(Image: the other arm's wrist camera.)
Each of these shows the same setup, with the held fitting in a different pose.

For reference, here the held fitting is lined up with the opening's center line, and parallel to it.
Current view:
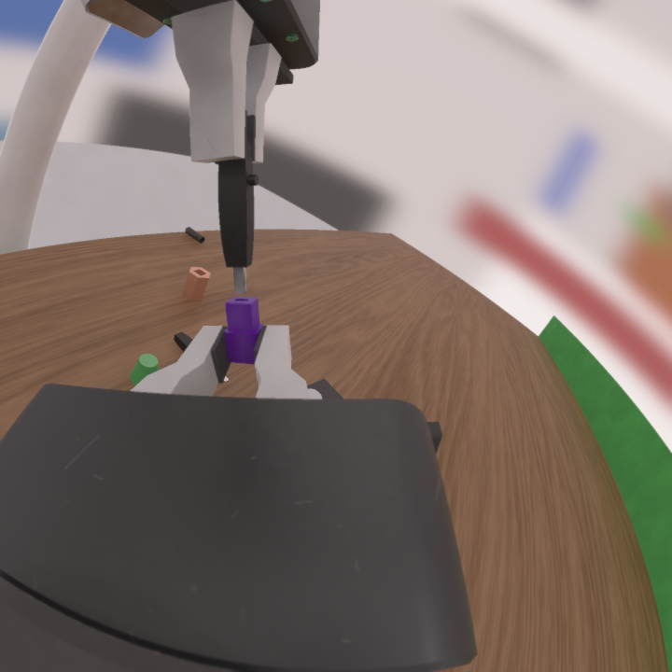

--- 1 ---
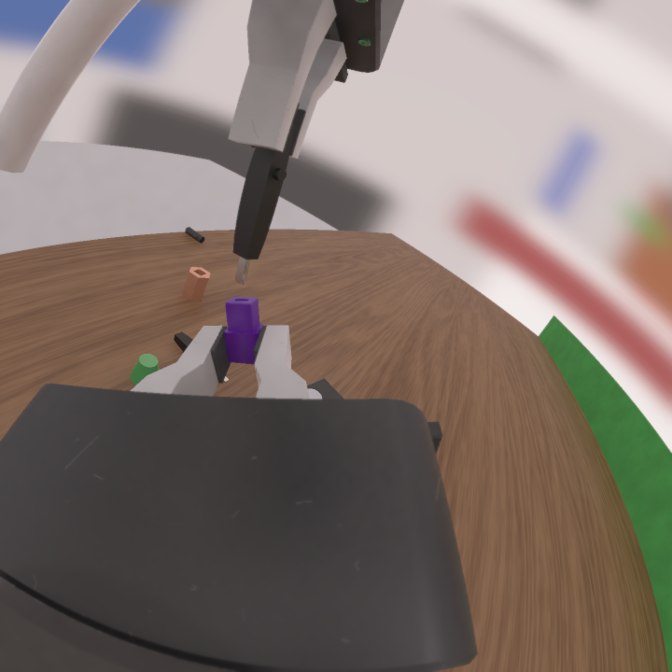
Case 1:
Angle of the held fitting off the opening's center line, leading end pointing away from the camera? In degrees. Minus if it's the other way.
6.0
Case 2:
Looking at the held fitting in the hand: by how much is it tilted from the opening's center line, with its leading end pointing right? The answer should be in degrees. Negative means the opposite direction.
-14.9
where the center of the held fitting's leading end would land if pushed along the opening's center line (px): (241, 300)
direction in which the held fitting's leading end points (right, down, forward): [-0.29, 0.86, 0.41]
